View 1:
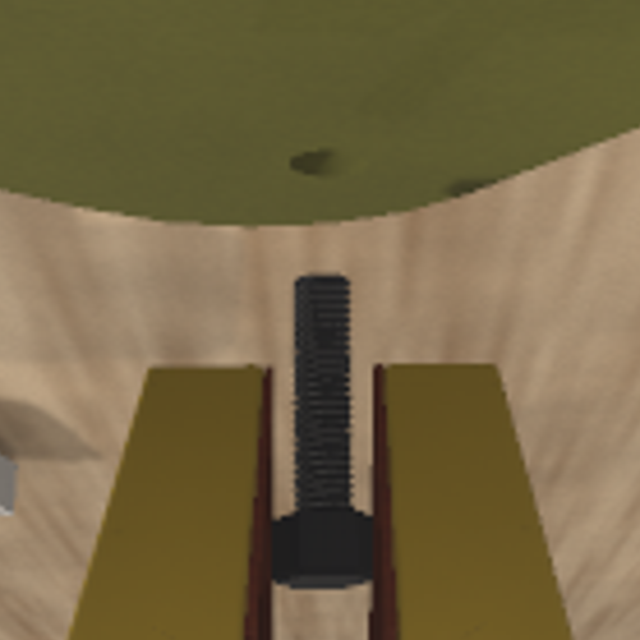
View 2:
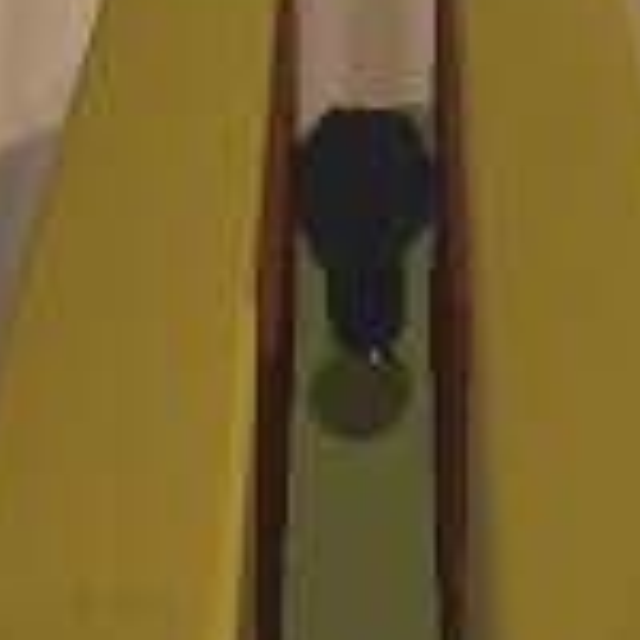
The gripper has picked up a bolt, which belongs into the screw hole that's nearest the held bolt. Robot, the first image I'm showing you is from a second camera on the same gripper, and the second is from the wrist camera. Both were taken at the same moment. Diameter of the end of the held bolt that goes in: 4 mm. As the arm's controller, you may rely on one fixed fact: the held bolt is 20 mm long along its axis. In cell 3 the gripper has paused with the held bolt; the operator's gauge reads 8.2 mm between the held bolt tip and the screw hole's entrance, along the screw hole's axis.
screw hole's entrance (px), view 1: (328, 163)
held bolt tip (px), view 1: (321, 281)
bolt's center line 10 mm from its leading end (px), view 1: (323, 430)
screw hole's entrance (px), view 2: (358, 388)
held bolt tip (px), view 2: (367, 321)
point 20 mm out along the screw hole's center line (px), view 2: (360, 241)
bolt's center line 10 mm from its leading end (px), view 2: (364, 248)
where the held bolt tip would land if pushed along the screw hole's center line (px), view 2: (366, 377)
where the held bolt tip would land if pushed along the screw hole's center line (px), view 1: (323, 166)
